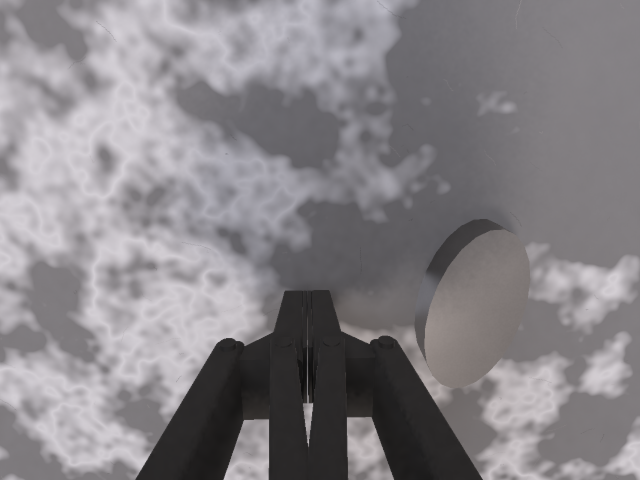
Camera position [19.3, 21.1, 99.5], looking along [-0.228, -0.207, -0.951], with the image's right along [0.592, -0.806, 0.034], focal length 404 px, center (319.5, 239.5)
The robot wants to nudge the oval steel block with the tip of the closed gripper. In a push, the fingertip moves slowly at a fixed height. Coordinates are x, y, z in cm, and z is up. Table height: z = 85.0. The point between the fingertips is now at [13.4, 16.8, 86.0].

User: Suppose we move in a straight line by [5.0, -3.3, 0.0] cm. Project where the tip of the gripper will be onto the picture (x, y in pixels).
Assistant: [460, 260]

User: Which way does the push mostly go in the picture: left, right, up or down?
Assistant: right

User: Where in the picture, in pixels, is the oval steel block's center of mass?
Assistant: [468, 305]

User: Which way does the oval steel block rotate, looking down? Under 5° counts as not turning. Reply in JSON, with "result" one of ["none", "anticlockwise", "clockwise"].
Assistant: {"result": "clockwise"}

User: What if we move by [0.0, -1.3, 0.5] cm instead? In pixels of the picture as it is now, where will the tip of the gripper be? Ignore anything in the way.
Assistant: [336, 339]

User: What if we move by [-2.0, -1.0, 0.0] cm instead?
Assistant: [297, 364]
